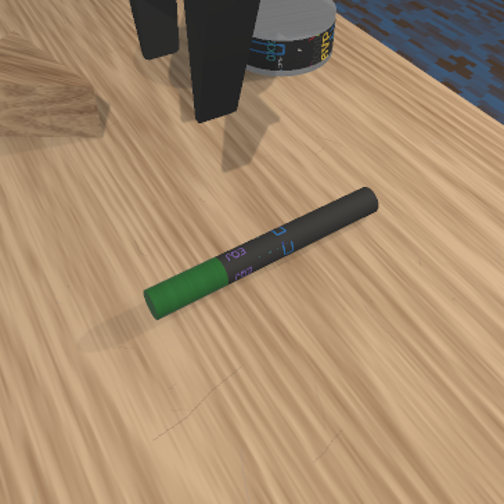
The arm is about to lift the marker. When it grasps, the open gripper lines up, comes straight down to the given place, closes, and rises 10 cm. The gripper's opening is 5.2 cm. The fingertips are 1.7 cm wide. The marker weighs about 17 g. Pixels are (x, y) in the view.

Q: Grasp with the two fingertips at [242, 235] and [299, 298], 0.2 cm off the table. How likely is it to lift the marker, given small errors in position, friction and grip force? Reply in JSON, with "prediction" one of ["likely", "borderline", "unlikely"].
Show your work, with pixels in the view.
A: Way in: clear.
The fingers overlap it by 1.4 cm from their tips.
Width at the pads: 1.6 cm
Once gripped, the pads press on it head-on.
Weight: about 17 g
Center of mass: [268, 248], 0.3 cm horizontally from the middle of where it's gripped
The pads can hold that.
Answer: {"prediction": "likely"}
